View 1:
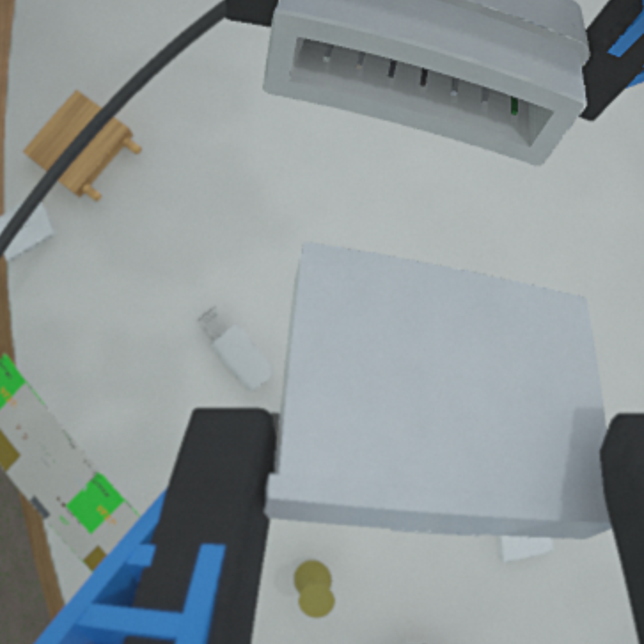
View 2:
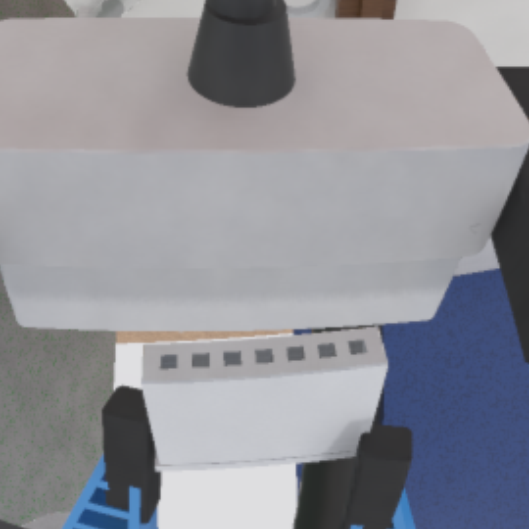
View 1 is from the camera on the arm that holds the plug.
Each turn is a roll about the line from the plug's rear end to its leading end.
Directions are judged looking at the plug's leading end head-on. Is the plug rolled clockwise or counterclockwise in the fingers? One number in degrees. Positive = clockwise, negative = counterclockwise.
-16
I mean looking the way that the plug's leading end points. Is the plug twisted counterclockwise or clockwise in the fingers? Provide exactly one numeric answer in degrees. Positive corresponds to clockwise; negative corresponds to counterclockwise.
+16
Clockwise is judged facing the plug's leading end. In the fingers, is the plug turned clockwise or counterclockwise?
Counterclockwise
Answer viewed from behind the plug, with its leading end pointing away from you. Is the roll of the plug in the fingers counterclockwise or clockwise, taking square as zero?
Clockwise
